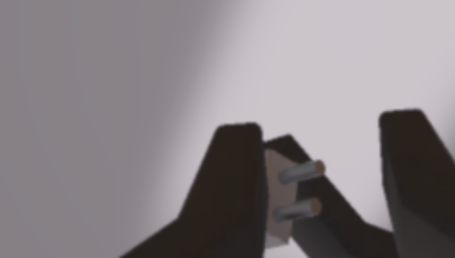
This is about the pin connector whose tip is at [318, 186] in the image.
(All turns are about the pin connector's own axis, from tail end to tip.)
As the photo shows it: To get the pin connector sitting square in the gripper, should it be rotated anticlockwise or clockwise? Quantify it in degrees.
Clockwise, 24 degrees
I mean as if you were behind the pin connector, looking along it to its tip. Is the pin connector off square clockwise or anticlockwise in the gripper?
Clockwise
